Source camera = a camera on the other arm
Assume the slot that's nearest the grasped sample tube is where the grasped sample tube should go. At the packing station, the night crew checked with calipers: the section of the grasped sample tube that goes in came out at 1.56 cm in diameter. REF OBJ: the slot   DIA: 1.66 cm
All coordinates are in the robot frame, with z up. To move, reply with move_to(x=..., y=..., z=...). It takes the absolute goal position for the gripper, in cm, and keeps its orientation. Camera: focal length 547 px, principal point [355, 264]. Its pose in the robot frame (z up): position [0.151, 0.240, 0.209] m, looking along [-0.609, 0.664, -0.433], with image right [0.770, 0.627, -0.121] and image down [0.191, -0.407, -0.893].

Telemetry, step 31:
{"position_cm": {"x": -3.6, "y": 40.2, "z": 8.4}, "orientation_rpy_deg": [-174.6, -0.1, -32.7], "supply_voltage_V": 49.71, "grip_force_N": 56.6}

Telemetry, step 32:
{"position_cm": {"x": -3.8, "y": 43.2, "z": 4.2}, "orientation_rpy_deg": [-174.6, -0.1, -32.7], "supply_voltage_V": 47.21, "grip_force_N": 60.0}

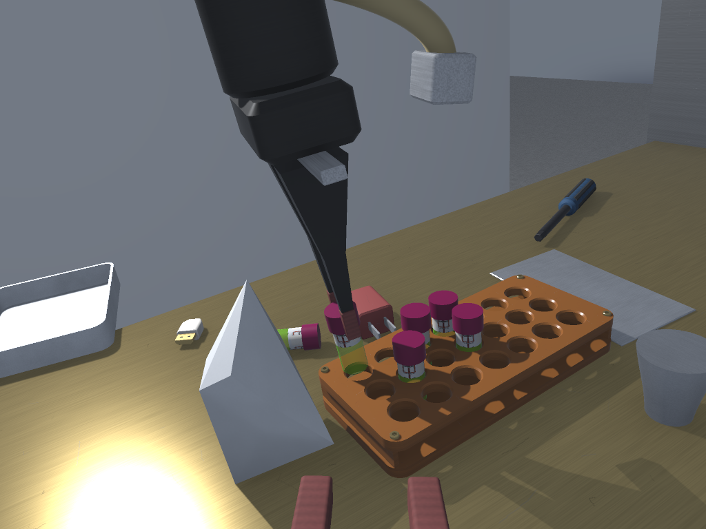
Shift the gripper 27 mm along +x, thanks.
move_to(x=-1.1, y=43.2, z=4.2)
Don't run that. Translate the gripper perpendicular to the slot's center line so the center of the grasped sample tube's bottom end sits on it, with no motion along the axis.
move_to(x=-3.7, y=43.4, z=4.2)
